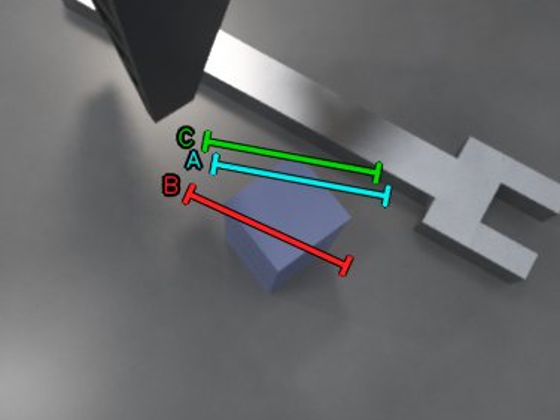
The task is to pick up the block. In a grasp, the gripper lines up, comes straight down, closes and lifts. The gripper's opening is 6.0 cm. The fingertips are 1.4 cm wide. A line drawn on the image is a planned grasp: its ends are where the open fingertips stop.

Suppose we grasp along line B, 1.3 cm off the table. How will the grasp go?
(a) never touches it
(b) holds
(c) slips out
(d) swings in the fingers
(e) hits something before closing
b
